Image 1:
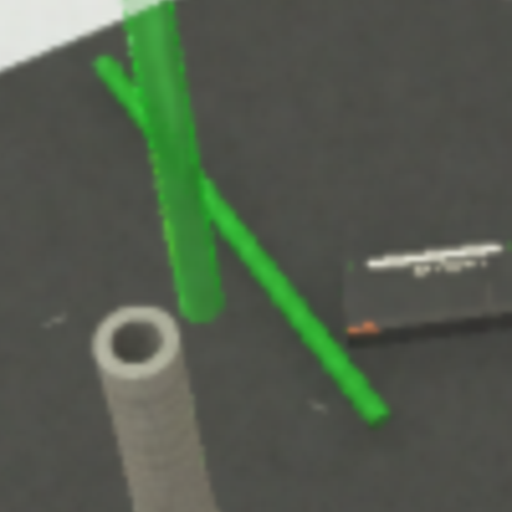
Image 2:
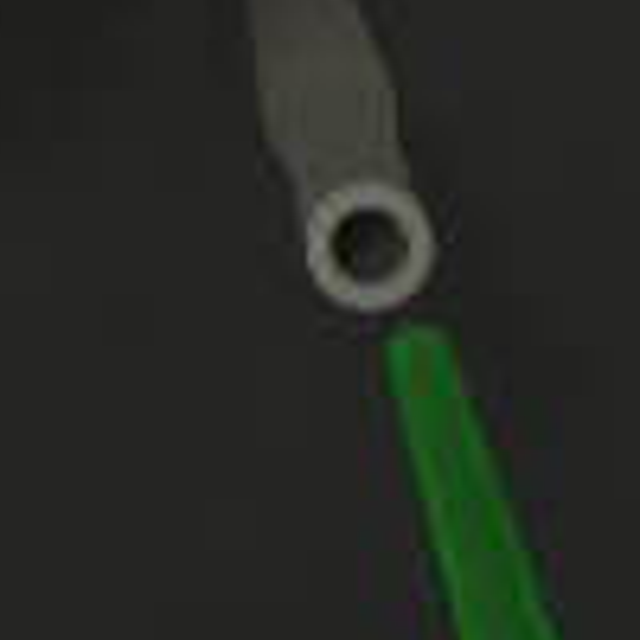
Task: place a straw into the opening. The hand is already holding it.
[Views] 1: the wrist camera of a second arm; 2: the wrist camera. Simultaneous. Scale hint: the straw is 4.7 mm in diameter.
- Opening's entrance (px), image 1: (136, 341)
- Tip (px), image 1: (202, 305)
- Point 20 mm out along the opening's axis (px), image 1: (112, 239)
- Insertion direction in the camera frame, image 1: [0.03, 0.64, 0.77]
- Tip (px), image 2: (419, 357)
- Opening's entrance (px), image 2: (369, 246)
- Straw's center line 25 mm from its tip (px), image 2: (452, 462)
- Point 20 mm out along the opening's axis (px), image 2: (388, 314)
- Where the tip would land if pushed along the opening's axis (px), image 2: (414, 341)
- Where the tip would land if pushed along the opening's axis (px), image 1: (206, 326)
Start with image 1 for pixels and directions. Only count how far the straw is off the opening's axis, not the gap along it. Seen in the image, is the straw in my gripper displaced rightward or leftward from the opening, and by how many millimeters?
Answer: Rightward, 8 mm
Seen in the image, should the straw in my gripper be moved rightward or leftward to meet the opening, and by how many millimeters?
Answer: Leftward, 8 mm
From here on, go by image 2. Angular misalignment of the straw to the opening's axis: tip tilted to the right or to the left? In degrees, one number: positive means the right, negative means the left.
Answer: 0
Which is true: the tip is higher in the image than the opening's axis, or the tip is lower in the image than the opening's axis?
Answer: Lower
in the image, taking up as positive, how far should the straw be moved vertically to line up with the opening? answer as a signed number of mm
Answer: +7 mm
